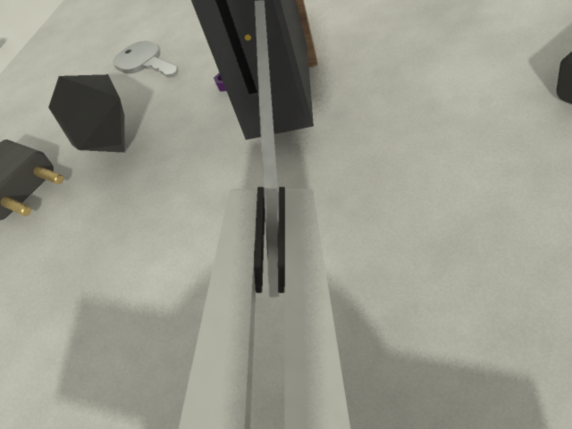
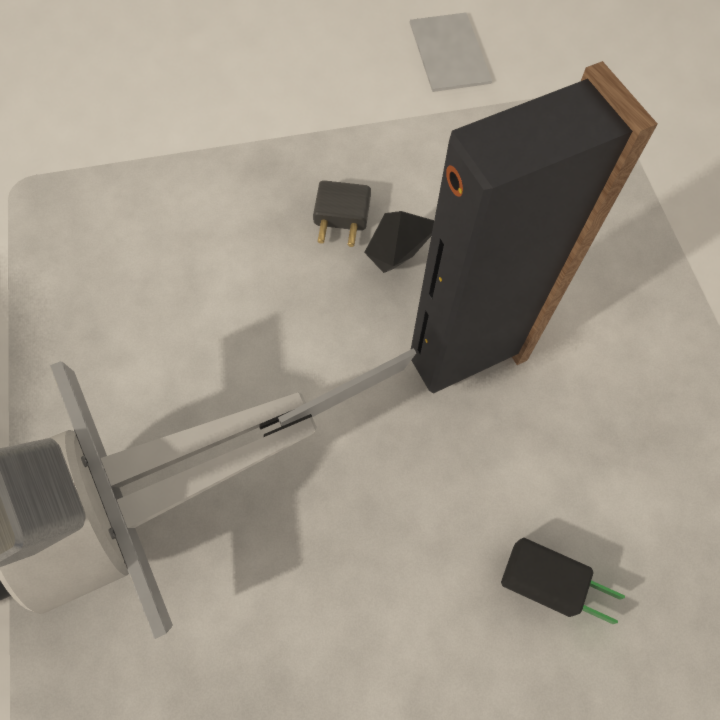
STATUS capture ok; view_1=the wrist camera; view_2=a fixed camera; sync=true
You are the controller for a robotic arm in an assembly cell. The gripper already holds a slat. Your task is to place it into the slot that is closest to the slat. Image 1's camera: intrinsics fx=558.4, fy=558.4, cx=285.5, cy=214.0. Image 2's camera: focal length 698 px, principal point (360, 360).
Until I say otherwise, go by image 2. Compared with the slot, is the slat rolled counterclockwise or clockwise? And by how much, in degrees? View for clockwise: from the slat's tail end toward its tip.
Clockwise, 14 degrees
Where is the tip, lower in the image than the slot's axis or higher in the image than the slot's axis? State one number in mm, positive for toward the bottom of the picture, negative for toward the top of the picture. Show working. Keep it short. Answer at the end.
Tip at (408, 359), slot at (422, 333)
Gap along the axis ≈ 12.3 mm
Pushed straight in, it lands at (429, 350)
Its miss has a component of 18.0 px toward the bottom of the picture
Scale that way ≈ 1.96 px/mm
Offset = 18.0 / 1.96 = 9.2 mm
=> 9.2
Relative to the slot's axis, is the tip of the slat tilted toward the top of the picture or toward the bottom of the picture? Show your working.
Tip at (408, 359)
50 mm back along its center line: (321, 404)
If it were straight, that would be at (319, 400)
The difference has a component of 5.0 px toward the bottom of the picture
At about 2.02 px/mm, that's 5.0 / 2.02 = 2.5 mm
Its tail end leans asin(2.5 / 50) = 3° that way, so its tip points toward the top of the picture
=> Up
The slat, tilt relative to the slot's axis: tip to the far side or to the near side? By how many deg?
Near side, 2 degrees
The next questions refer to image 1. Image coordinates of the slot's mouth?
(234, 40)
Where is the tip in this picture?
(261, 64)
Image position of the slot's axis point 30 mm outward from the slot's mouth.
(230, 95)
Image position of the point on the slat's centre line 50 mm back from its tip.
(268, 180)
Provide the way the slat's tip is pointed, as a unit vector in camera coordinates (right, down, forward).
[-0.06, -0.78, 0.63]
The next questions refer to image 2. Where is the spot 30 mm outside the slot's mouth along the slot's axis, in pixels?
(370, 356)
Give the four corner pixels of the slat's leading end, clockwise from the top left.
(413, 347), (416, 352), (404, 369), (401, 365)
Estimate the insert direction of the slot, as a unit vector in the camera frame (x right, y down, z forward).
[0.89, -0.40, 0.20]
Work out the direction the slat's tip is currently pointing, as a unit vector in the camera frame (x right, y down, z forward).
[0.88, -0.45, 0.16]
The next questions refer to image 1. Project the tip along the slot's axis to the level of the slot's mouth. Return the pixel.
(262, 43)
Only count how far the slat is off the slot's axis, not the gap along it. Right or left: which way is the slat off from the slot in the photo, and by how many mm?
Right, 9.2 mm
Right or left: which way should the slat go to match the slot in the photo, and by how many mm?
Left, 9.2 mm
